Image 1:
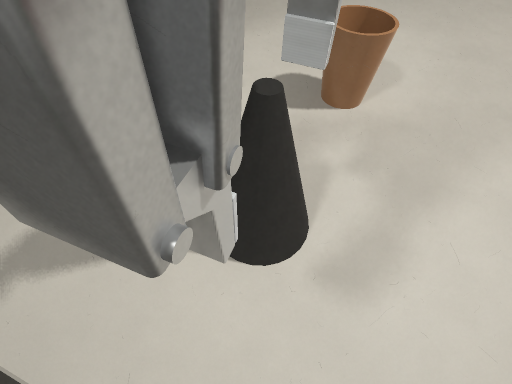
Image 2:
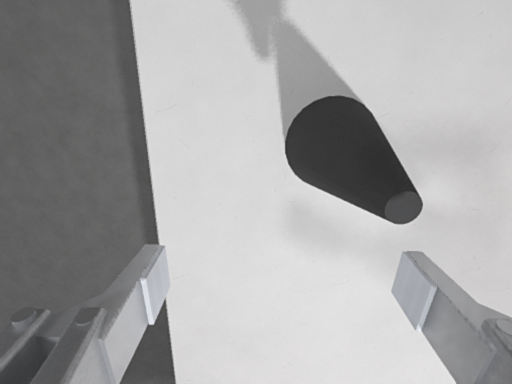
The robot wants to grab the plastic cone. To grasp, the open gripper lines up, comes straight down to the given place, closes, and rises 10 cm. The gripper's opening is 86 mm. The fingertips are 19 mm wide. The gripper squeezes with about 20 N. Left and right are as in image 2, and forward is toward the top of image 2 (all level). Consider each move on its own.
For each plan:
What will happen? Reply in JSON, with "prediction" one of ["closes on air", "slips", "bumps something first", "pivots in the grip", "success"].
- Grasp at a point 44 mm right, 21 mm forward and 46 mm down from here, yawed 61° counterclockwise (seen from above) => {"prediction": "success"}
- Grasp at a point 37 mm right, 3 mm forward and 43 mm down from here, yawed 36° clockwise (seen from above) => {"prediction": "slips"}
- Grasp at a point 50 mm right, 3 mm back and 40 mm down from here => {"prediction": "slips"}
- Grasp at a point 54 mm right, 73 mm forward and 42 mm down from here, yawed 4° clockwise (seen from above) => {"prediction": "closes on air"}
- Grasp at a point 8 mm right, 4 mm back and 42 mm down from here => {"prediction": "bumps something first"}
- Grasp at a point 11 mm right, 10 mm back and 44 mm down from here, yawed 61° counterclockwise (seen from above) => {"prediction": "bumps something first"}
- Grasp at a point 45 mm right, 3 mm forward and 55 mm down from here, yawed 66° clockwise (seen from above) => {"prediction": "success"}
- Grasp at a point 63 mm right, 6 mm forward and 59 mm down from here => {"prediction": "success"}
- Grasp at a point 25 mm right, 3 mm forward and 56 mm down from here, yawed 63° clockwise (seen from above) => {"prediction": "closes on air"}
